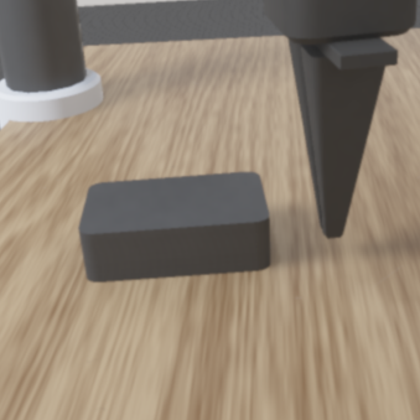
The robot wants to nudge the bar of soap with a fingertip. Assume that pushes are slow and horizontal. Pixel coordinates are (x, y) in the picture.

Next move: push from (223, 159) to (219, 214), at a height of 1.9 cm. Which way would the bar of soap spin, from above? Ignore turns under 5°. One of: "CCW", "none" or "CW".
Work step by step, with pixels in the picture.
In the picture, it goes mostly down.
The center of mass is at (175, 224). Projected to the push's height, it's at (175, 214).
The push's line passes right of the center of mass.
Pushing down, right of the center of mass, turns it clockwise.
Answer: CW
